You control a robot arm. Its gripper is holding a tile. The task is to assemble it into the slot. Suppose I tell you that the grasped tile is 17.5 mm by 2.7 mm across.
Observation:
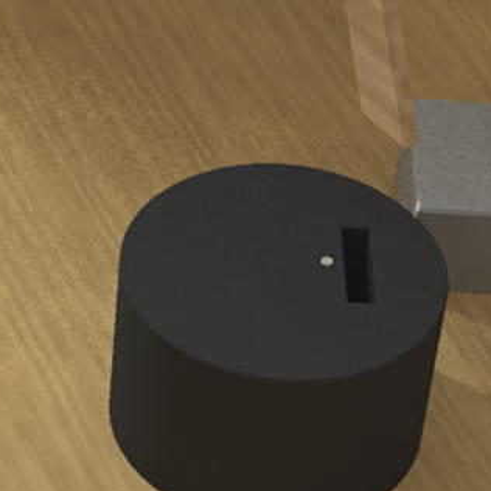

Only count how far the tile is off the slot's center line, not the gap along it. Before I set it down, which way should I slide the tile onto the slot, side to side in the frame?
Left

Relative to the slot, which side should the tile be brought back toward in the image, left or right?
Left

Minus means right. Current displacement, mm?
-1.7 mm

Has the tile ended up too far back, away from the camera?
No

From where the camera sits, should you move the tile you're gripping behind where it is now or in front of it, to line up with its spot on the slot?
Behind

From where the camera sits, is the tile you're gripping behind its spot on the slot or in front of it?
In front

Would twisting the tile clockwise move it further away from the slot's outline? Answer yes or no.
No

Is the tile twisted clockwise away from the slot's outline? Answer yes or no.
No

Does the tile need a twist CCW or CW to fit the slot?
It needs a 19° twist CW.

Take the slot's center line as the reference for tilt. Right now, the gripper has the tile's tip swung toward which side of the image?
Right

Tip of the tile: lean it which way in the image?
Left

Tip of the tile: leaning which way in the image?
Right

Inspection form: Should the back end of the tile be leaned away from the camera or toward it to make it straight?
The back end should be leaned 12° toward the camera.

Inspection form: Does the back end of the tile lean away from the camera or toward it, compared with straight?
The back end leans 12° away from the camera.

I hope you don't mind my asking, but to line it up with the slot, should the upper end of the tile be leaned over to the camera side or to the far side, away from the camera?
Camera side
